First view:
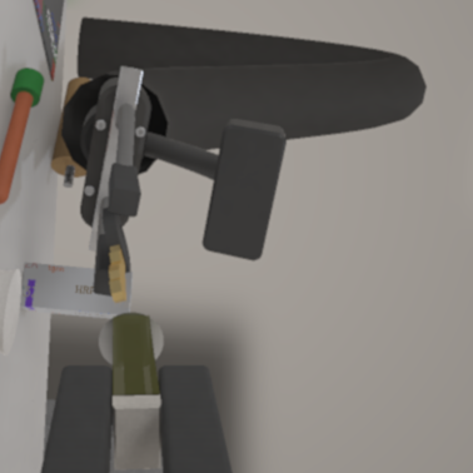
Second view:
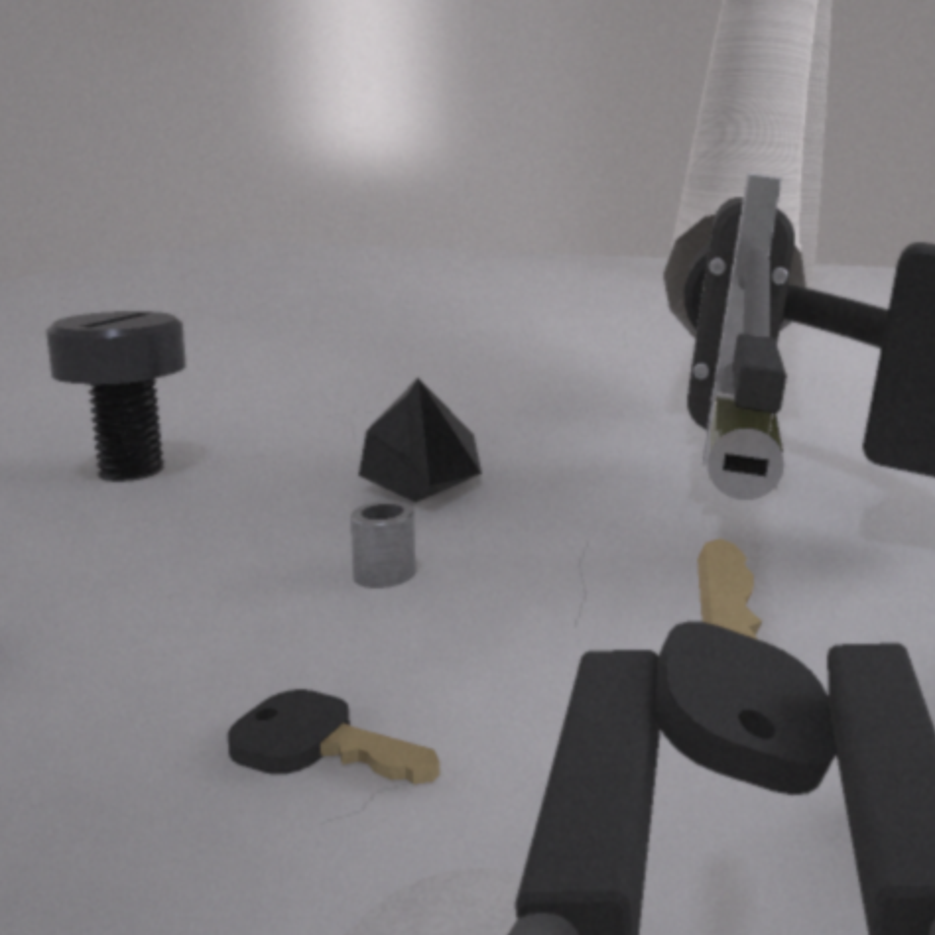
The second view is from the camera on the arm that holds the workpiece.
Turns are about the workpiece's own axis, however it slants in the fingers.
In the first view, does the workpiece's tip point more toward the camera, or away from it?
Toward

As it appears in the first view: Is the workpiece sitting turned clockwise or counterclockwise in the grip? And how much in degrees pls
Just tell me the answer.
25.6° counterclockwise

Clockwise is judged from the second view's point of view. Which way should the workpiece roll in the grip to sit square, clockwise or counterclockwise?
Counterclockwise

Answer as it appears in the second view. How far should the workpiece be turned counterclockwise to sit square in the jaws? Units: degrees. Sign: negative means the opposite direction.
25.6
